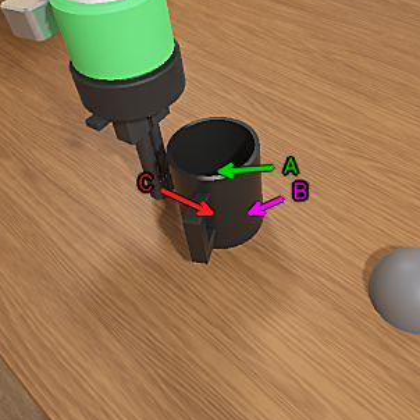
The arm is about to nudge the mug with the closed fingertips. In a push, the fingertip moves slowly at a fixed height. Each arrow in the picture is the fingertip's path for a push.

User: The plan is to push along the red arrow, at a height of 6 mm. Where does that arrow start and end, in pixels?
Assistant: From [162, 190] to [210, 212]

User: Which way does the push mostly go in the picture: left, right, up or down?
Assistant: right

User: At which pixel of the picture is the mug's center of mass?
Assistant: [217, 194]

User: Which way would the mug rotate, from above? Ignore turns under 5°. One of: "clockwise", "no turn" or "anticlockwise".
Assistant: no turn
